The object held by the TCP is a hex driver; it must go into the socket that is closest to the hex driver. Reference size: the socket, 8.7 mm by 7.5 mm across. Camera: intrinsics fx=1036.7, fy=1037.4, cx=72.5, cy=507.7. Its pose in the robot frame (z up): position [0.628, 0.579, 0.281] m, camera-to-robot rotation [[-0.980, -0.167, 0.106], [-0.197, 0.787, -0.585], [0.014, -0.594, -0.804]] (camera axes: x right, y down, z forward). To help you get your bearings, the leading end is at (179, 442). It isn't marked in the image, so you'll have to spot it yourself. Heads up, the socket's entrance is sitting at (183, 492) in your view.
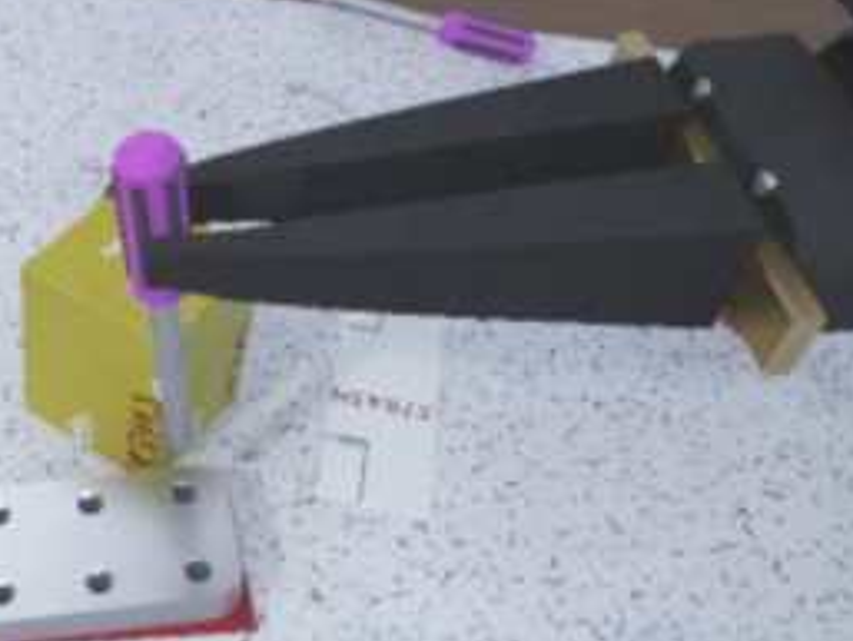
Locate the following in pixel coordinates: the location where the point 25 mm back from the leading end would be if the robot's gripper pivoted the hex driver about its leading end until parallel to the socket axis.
(179, 386)
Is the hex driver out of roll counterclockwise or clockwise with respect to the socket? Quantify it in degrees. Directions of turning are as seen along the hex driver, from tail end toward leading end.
Unclear from this view: probably between 33° clockwise and 5° counterclockwise. I'd look again from closer, or from another side.
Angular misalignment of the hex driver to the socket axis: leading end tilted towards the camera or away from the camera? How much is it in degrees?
6° away
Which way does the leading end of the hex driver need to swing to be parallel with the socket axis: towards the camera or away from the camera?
towards
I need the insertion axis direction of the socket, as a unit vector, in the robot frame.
[-0.09, -0.03, -1.00]
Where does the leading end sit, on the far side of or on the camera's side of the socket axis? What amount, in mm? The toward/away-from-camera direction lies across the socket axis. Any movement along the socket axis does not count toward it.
6.5 mm to the far side
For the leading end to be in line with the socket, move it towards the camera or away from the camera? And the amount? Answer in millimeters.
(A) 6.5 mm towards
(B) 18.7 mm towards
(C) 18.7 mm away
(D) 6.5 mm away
A
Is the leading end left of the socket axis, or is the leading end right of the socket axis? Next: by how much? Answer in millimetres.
1.3 mm left
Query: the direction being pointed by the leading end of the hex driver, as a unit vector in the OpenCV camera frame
[0.15, 0.50, 0.85]
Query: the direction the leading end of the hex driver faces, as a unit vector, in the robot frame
[-0.14, -0.13, -0.98]
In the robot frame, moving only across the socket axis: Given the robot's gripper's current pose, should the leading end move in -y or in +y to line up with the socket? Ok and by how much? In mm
6.3 mm +y
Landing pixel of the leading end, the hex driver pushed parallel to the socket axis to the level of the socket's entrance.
(179, 476)
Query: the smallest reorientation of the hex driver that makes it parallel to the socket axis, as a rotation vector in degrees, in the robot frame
[6, -3, -1]
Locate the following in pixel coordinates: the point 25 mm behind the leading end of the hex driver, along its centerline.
(174, 393)
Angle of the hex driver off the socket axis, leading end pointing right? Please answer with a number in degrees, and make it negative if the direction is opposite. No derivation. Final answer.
4
